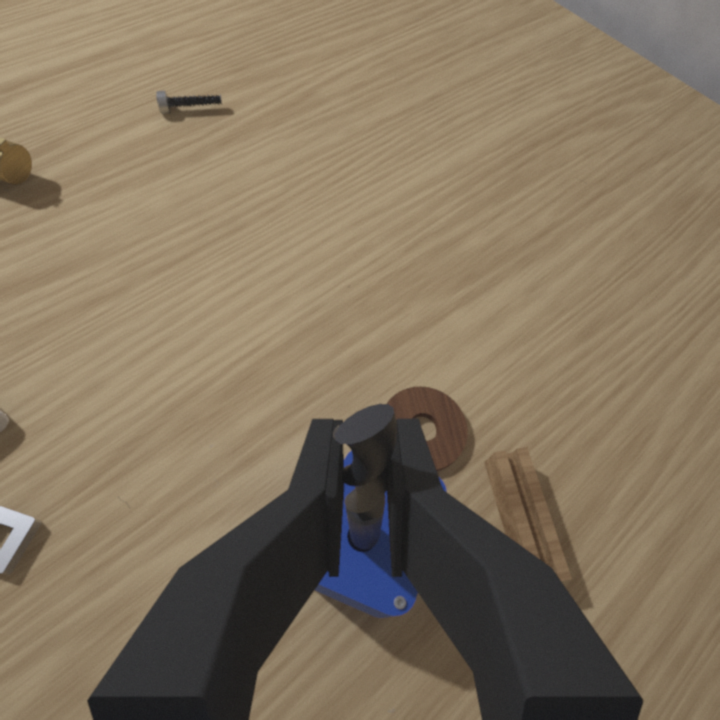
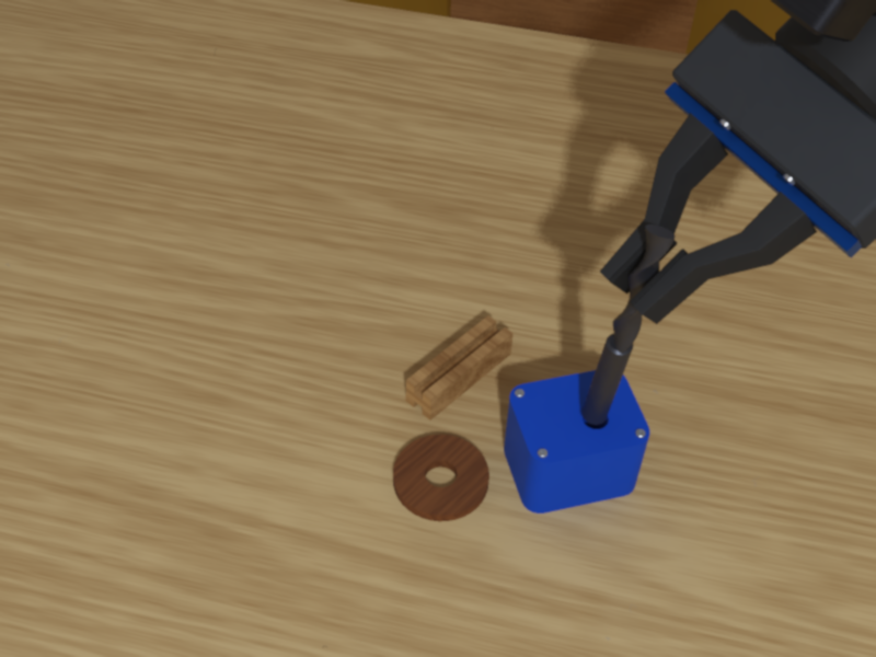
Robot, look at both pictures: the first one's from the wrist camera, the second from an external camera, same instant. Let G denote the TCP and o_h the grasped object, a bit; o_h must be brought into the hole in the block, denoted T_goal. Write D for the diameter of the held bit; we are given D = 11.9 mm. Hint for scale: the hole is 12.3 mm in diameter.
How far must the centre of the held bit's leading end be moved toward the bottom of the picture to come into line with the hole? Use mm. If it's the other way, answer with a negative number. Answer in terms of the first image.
0.6
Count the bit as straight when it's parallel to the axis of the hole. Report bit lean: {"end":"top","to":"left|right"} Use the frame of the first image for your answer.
{"end":"top","to":"left"}
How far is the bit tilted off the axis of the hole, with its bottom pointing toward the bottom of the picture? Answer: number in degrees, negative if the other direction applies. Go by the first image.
-1
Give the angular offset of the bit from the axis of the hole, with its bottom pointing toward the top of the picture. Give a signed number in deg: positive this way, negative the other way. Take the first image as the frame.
1
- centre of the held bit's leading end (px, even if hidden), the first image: [365, 533]
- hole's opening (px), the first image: [362, 536]
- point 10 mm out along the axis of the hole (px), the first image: [364, 532]
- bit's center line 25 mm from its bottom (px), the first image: [365, 523]
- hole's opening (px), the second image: [595, 418]
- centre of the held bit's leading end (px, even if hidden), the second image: [593, 415]
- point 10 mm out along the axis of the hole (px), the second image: [598, 405]
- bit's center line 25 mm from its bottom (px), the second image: [604, 385]
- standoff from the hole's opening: 2.2 mm
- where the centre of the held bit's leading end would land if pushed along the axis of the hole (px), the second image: [593, 417]
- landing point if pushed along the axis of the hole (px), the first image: [364, 534]
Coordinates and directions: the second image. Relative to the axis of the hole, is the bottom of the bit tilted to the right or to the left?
left
